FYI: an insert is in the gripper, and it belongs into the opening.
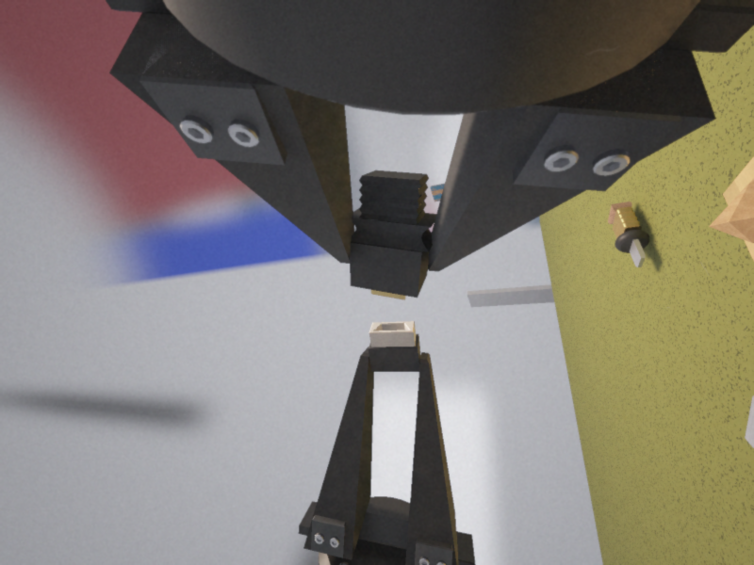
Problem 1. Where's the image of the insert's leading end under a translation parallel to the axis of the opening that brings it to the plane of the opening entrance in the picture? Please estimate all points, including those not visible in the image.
(394, 330)
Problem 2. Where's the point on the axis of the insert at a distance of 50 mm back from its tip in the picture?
(394, 189)
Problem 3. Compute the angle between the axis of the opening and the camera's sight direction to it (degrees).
59°
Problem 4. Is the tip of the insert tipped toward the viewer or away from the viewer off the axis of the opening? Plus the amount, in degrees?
away, 4°
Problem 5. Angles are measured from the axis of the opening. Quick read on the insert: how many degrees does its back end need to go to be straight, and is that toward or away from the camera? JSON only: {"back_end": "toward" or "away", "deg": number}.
{"back_end": "away", "deg": 4}
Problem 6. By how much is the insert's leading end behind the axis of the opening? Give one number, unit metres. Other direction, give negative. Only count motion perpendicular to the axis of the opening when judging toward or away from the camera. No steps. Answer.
-0.0036
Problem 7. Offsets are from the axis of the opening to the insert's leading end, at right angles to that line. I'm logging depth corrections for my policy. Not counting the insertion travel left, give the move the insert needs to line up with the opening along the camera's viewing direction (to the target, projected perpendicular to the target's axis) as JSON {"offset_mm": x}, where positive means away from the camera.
{"offset_mm": 3.6}
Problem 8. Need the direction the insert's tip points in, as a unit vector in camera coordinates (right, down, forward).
[-0.03, 0.90, 0.44]
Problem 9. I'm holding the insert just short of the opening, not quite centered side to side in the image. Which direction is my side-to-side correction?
Leftward.
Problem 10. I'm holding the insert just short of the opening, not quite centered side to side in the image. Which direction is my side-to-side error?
Rightward.
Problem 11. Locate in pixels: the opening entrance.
(392, 326)
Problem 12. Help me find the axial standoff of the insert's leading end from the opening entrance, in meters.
0.0201 m
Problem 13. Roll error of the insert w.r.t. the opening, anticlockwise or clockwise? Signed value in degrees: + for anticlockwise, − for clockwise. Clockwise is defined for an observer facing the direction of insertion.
-9
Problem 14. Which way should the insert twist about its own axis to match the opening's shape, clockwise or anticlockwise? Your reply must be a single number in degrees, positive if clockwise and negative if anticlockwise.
-9
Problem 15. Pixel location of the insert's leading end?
(389, 294)
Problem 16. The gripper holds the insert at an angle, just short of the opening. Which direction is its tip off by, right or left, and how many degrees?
Left, 9 degrees
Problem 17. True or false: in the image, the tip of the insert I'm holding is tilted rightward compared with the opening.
False
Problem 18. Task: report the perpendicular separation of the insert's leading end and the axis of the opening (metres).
0.0037 m
